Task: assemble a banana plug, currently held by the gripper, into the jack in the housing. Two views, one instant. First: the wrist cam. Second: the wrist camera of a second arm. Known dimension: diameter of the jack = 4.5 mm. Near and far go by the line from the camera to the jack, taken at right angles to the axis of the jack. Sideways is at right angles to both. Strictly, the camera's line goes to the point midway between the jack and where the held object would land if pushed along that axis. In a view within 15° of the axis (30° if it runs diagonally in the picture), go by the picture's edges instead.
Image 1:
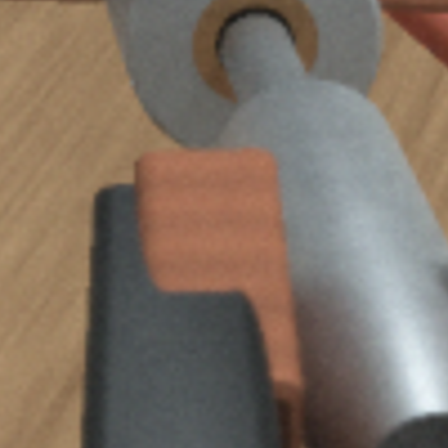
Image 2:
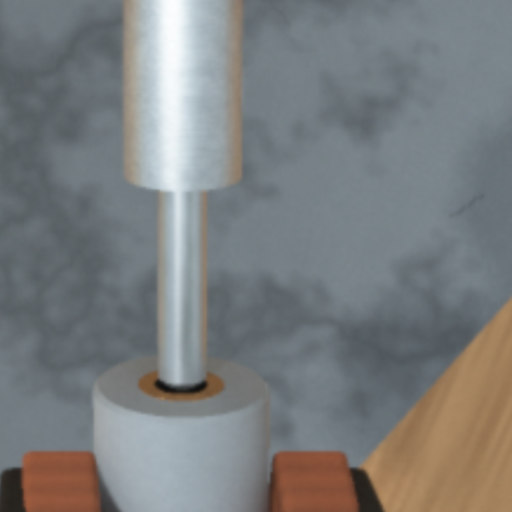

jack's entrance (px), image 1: [255, 43]
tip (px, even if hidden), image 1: [254, 45]
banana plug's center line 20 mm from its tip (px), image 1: [312, 183]
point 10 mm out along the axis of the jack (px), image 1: [283, 108]
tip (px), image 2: [182, 382]
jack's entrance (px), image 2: [181, 384]
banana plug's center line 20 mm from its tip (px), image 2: [182, 151]
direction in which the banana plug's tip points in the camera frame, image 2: [0.02, 0.97, 0.22]
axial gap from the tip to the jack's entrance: 0 mm
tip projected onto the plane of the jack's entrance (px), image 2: [182, 384]
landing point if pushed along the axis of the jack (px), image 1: [253, 44]
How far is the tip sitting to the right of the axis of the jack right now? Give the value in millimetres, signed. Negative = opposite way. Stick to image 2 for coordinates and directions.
0
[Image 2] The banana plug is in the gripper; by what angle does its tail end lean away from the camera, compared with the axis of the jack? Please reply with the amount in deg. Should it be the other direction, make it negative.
0
